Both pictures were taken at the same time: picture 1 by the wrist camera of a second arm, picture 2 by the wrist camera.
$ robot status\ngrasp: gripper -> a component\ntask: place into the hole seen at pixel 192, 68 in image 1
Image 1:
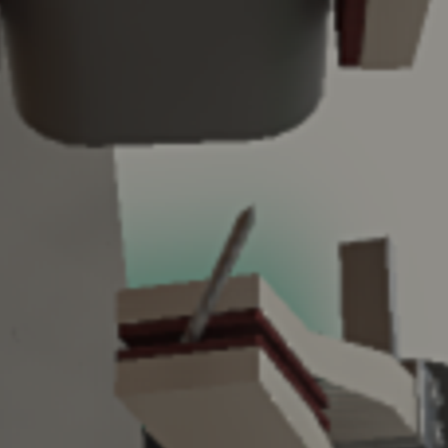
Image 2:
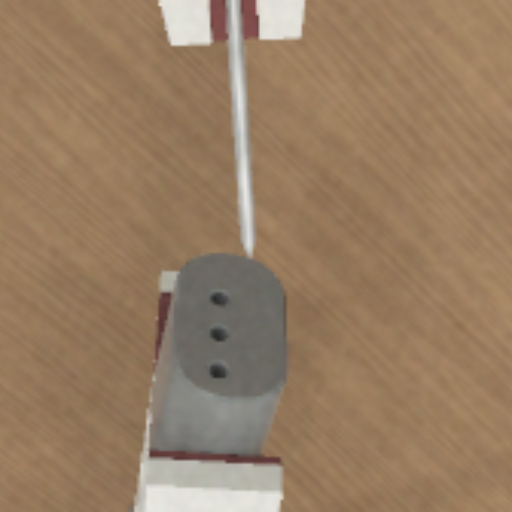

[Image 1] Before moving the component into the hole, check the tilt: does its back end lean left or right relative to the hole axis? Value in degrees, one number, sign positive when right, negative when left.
-11
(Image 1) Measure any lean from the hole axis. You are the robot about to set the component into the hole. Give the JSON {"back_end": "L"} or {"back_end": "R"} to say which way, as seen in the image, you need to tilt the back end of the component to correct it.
{"back_end": "R"}
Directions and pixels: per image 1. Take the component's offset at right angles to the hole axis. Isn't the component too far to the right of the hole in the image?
Yes
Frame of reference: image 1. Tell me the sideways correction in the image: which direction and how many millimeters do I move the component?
Left, 6.2 mm
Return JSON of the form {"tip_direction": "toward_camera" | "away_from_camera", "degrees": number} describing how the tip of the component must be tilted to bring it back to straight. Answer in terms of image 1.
{"tip_direction": "away_from_camera", "degrees": 14}
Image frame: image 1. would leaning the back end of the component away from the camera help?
no
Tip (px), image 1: (252, 206)
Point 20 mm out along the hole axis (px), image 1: (195, 197)
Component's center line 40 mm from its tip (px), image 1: (191, 335)
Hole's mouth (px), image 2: (219, 332)
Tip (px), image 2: (249, 257)
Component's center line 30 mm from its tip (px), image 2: (236, 54)
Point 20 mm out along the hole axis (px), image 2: (245, 235)
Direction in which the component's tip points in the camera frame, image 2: [0.05, 0.84, 0.54]
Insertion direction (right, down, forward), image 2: [-0.20, 0.72, 0.66]
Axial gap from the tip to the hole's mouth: 21.8 mm
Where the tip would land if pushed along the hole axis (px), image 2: (220, 363)
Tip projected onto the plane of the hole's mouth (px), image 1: (254, 67)
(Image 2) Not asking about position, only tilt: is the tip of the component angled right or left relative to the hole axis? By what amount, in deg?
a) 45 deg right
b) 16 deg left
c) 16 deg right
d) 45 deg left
c
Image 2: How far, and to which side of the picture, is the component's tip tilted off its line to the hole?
16° to the right
